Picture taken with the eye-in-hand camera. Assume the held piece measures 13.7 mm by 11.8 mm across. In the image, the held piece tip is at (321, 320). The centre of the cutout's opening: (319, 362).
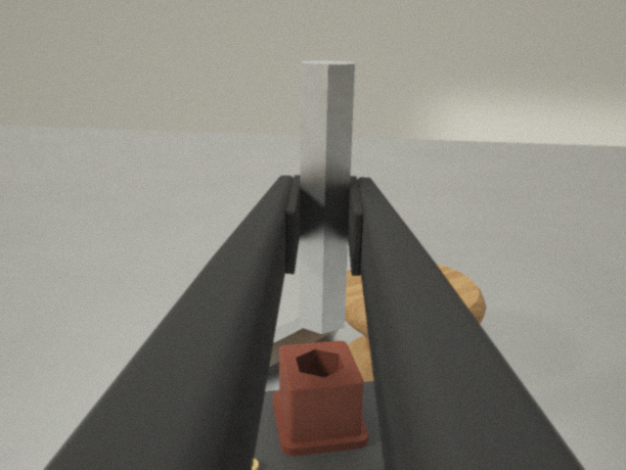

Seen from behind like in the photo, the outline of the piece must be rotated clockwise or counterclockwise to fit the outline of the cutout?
counterclockwise
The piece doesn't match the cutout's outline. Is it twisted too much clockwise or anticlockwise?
clockwise
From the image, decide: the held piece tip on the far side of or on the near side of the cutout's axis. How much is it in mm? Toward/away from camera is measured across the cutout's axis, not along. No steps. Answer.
1.0 mm to the near side
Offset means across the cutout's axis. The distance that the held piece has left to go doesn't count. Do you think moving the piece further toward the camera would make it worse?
Yes
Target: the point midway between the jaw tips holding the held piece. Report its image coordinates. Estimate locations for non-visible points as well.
(324, 201)
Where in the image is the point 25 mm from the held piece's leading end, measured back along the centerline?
(324, 231)
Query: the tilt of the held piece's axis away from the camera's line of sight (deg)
61
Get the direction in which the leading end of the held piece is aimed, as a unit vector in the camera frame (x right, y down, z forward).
[-0.02, 0.94, 0.34]
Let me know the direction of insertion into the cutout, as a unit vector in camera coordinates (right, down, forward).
[-0.02, 0.94, 0.34]
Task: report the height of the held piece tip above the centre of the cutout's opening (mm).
13.5
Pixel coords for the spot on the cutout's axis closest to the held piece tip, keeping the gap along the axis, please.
(320, 318)
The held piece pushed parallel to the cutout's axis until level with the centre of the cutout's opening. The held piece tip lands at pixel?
(320, 364)
